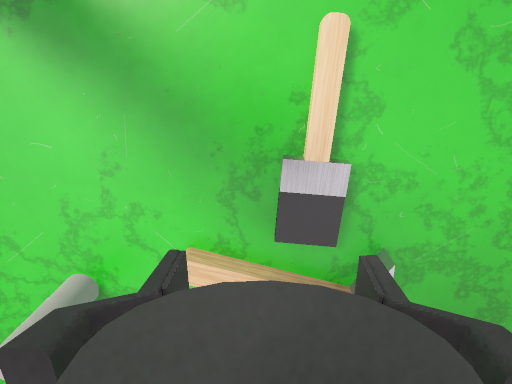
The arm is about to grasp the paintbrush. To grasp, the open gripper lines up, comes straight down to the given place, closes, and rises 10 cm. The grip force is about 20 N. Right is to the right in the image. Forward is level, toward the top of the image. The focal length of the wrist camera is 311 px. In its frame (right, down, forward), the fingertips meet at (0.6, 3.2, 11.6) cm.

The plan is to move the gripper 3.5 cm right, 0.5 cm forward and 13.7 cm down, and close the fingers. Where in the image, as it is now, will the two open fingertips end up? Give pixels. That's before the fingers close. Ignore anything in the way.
(278, 165) and (359, 166)

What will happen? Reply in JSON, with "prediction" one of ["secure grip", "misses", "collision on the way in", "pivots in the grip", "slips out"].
{"prediction": "secure grip"}

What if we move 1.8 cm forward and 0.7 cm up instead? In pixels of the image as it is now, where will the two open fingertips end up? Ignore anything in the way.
(179, 243) and (366, 248)

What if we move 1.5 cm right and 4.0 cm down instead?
(240, 227) and (367, 230)

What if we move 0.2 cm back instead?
(188, 280) and (355, 286)

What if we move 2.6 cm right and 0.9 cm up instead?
(256, 293) and (441, 299)
